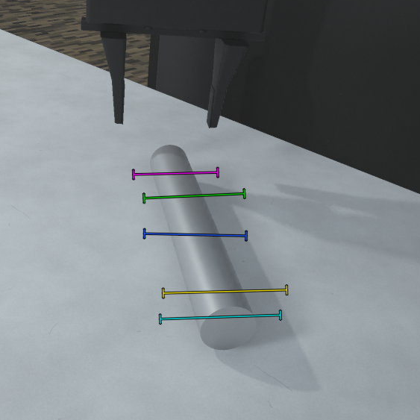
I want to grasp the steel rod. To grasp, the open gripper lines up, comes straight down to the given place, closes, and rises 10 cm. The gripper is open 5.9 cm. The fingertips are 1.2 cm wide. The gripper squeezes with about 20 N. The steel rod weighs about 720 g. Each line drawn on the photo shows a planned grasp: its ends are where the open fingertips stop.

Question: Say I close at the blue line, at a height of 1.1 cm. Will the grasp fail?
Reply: No
